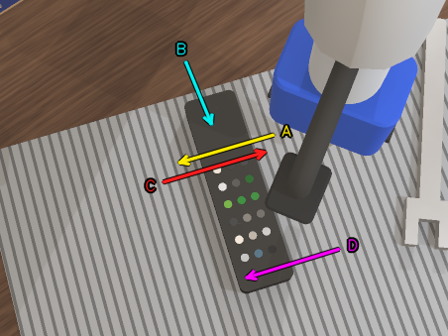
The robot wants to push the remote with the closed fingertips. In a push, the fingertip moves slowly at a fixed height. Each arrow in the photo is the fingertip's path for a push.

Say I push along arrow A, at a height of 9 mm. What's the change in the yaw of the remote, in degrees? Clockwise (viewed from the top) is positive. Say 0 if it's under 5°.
-40
